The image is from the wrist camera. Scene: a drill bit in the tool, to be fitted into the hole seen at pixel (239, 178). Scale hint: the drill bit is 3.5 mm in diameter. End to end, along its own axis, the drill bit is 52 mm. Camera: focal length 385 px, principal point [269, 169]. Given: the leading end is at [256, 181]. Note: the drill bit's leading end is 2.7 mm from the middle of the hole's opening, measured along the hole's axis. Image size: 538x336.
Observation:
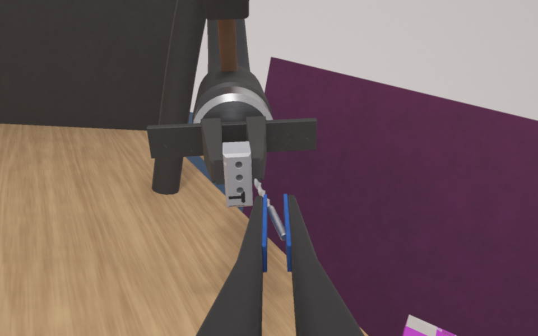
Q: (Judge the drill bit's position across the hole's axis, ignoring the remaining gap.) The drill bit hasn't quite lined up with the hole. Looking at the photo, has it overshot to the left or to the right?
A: It has overshot to the right.
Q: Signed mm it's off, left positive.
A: -8 mm
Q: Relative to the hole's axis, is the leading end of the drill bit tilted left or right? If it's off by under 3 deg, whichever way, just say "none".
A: Left
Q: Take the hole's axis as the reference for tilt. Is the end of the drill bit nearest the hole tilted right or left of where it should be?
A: left
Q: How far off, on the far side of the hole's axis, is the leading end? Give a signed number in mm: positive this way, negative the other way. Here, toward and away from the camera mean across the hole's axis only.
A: 2
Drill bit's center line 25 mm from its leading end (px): [268, 204]
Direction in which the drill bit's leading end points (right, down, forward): [-0.25, -0.41, 0.88]
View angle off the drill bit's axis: 29 deg
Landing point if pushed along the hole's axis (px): [255, 178]
